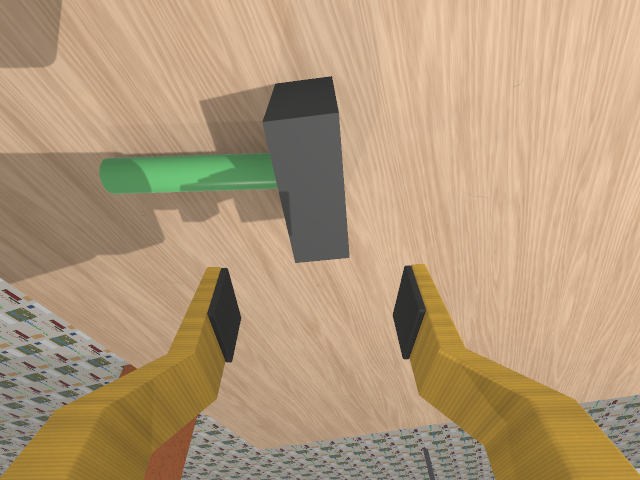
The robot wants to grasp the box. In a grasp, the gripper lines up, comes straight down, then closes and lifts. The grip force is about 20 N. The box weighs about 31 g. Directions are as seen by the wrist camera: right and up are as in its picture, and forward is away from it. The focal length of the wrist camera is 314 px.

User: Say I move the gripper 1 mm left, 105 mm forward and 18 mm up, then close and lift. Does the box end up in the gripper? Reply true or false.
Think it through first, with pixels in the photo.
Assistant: Open fingertips: (277, 237) and (355, 236)
Their height above the table: 21 mm
Way in: clear.
The fingers overlap it by 34 mm from their tips.
They meet a corner or a slope.
That's too steep for friction to hold.
Answer: false

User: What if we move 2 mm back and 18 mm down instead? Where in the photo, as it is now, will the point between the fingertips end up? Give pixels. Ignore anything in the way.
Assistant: (316, 353)
